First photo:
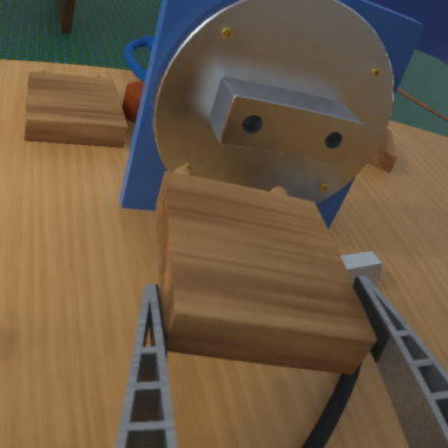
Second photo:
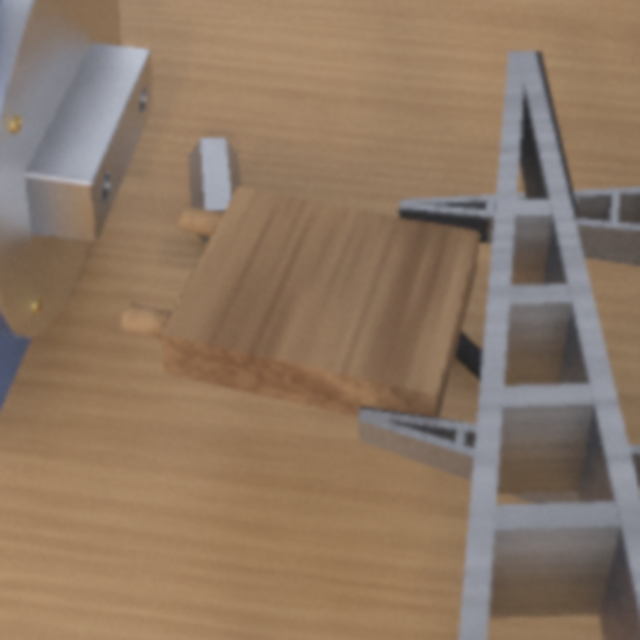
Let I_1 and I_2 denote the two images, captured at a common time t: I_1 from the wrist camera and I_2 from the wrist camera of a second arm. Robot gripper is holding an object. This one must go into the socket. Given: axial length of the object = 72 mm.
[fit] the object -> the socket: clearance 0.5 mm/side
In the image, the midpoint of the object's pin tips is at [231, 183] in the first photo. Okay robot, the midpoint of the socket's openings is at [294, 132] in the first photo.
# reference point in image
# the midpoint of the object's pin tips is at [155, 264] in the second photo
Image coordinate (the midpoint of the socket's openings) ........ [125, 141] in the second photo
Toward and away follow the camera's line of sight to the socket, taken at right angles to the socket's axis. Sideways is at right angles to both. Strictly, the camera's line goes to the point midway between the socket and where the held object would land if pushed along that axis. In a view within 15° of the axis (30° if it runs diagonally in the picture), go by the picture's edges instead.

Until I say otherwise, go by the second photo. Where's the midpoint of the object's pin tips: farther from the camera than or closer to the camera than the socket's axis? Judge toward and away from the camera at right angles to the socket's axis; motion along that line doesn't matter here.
Closer
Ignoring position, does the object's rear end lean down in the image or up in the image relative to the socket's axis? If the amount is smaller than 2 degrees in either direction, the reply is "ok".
Down
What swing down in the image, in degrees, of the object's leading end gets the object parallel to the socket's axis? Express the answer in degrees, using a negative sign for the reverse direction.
3
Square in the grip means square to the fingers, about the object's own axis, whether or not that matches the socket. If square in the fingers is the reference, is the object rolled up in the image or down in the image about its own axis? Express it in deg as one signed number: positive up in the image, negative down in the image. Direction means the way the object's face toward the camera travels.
11
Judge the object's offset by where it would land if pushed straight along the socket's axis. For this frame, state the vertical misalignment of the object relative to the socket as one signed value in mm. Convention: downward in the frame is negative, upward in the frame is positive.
-28 mm
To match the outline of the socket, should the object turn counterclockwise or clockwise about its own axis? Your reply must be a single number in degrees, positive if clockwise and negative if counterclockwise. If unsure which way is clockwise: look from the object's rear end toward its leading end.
0
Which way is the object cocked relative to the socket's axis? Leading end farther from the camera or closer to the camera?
Farther
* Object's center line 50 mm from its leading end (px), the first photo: [258, 283]
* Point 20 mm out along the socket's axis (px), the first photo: [317, 163]
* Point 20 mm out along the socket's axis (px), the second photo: [206, 151]
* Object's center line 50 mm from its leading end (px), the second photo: [362, 307]
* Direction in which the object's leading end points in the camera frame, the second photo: [-0.96, -0.15, 0.24]
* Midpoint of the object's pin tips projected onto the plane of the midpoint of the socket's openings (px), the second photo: [102, 257]
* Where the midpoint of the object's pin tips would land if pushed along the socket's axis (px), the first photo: [221, 162]
